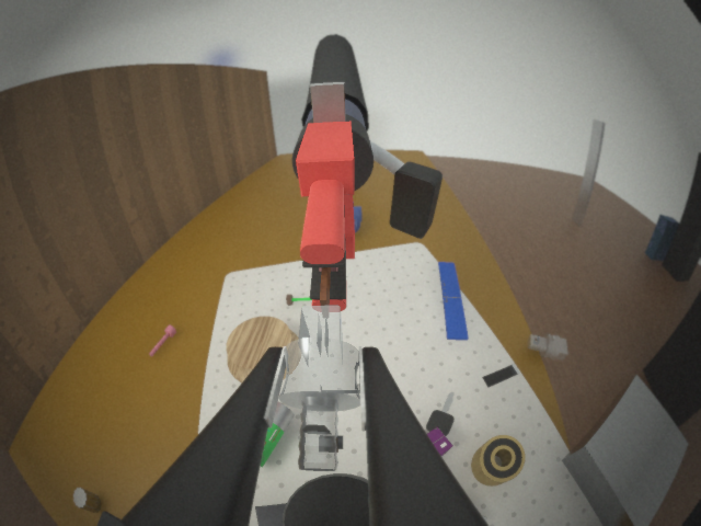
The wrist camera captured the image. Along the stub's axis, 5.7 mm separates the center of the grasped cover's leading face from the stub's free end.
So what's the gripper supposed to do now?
It's lined up and straight, so guide it straight on.
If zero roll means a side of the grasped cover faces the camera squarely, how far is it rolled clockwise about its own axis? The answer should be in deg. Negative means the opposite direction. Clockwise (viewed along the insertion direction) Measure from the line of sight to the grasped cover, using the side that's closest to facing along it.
-6
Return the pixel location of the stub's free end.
(324, 309)
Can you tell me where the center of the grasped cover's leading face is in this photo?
(323, 322)
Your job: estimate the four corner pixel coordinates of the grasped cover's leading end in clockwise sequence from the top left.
(301, 305), (340, 304), (342, 336), (310, 336)
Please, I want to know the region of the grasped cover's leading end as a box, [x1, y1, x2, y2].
[301, 304, 342, 336]
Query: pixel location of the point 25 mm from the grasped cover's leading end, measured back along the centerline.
(321, 385)
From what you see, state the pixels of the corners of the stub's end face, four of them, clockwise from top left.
(319, 300), (326, 300), (328, 318), (323, 318)
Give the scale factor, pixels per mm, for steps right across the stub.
2.5
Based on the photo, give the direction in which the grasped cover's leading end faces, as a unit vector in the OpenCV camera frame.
[0.00, -0.74, 0.67]
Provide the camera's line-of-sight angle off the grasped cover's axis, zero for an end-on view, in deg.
61
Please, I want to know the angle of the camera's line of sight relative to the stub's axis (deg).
58
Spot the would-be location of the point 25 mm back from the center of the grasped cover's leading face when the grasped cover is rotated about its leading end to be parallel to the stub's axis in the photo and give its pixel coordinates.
(321, 385)
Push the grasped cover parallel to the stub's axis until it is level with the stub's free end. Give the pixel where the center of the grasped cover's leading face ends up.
(324, 309)
